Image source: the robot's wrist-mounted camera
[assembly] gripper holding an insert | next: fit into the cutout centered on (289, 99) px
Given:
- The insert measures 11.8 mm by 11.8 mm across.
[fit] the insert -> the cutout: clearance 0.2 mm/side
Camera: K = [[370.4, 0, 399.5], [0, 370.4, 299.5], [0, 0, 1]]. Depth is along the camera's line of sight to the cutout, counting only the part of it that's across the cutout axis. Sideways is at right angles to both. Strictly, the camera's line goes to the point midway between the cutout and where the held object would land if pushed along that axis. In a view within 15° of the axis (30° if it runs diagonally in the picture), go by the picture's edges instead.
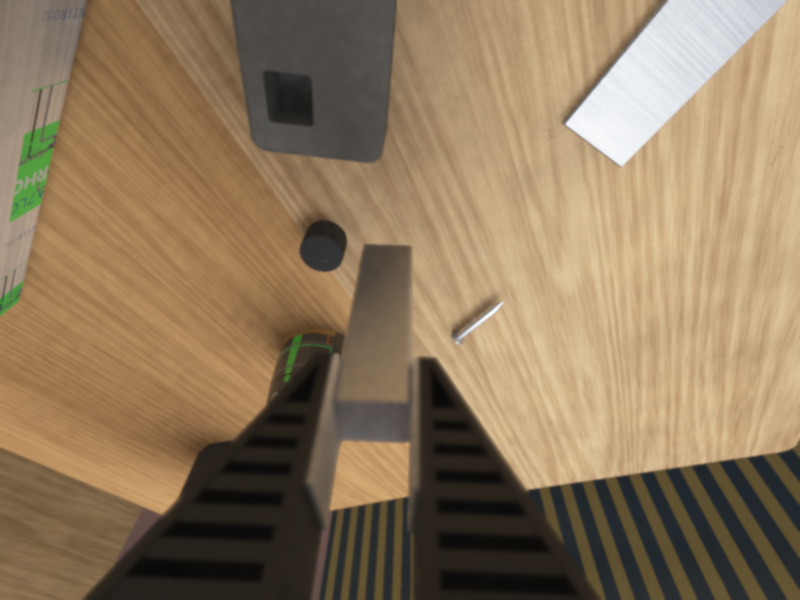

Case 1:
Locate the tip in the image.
(387, 265)

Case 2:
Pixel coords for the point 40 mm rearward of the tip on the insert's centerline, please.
(373, 413)

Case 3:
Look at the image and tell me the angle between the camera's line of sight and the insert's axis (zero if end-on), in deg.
36 degrees

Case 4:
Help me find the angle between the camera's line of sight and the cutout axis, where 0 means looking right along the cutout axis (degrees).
21 degrees

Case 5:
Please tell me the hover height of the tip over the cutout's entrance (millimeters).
32.3 mm

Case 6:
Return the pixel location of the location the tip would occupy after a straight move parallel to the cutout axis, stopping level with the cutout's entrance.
(393, 203)

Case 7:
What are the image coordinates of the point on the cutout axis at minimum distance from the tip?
(246, 141)

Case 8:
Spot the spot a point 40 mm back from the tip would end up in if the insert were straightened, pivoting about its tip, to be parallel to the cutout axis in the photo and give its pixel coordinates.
(373, 413)

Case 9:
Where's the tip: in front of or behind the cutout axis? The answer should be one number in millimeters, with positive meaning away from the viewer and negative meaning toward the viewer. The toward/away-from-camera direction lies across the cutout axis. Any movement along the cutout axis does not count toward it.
14.0

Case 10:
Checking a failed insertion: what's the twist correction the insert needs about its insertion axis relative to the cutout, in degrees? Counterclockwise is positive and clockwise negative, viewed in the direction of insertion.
-5°

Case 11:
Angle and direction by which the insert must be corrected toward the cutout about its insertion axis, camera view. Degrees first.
5° clockwise

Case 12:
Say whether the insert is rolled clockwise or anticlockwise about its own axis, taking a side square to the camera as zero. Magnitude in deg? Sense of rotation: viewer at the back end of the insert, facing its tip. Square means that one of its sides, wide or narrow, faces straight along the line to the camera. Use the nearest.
anticlockwise, 4 degrees

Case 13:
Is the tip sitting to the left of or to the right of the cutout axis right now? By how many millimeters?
right, 36.3 mm

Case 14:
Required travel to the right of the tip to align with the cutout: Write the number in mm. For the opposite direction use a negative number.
-36.3

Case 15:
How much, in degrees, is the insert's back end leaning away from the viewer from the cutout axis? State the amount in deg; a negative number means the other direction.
0
